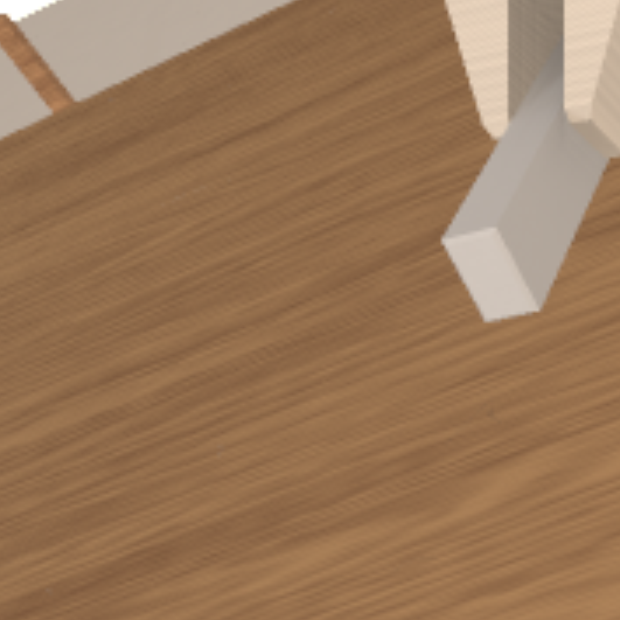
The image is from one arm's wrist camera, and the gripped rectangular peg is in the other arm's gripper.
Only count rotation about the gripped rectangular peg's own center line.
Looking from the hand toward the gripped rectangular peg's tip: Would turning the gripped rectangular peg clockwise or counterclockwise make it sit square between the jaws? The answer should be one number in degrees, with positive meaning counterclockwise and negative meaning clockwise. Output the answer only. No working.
4
